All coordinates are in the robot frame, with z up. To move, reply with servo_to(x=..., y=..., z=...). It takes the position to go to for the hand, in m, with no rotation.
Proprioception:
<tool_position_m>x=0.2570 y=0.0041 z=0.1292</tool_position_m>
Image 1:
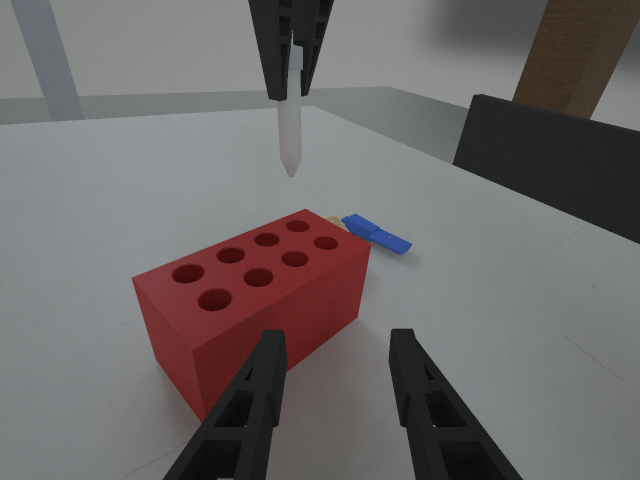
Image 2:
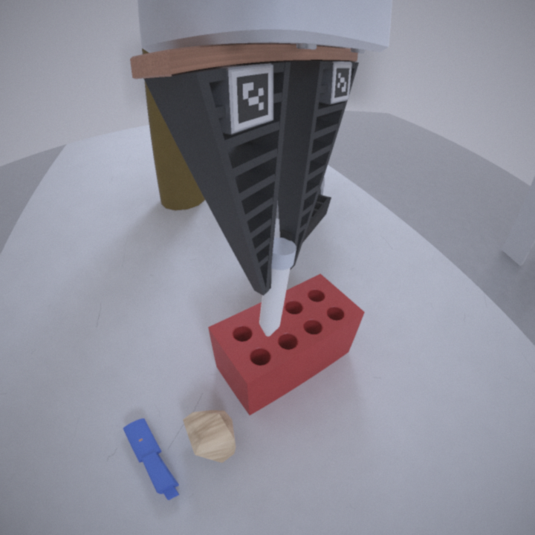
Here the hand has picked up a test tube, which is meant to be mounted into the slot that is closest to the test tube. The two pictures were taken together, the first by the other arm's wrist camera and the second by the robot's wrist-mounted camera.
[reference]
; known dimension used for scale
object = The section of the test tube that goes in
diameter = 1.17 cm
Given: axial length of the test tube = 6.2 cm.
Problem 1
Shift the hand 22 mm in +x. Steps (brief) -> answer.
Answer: Now at x=0.2570 y=0.0041 z=0.1292
Move by x=0.0220 y=0.0000 z=0.0000
x: 0.2570 + 0.0220 = 0.2790
y: 0.0041 + 0.0000 = 0.0041
z: 0.1292 + 0.0000 = 0.1292
Answer: servo_to(x=0.2790, y=0.0041, z=0.1292)
